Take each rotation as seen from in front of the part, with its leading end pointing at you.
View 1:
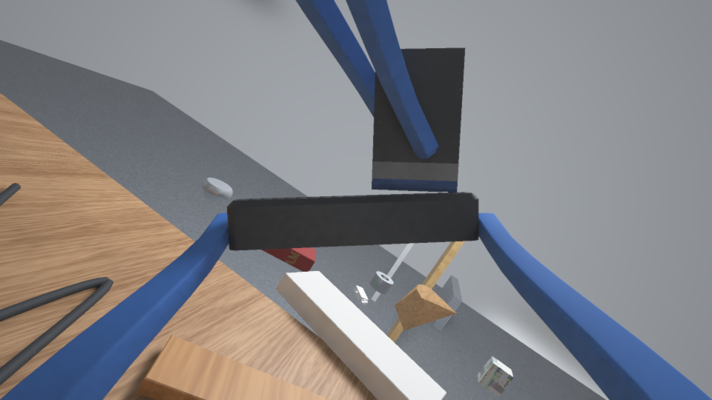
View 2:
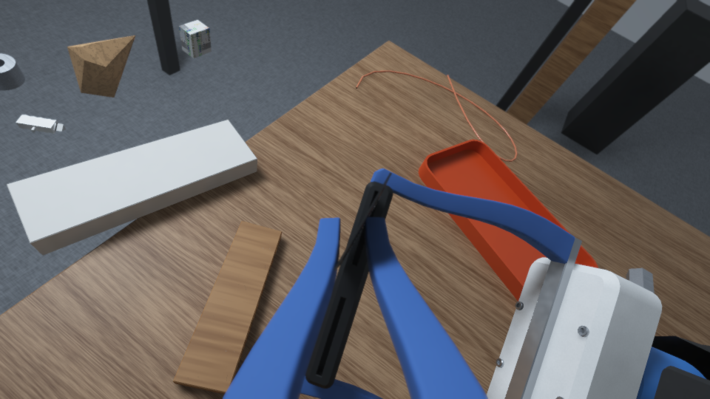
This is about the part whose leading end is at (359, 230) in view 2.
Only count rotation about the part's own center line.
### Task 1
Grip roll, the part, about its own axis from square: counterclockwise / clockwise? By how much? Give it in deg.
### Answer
Counterclockwise, 31°
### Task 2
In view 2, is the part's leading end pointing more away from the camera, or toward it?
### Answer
Away
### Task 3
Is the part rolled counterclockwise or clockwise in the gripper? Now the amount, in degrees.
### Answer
Counterclockwise, 31°
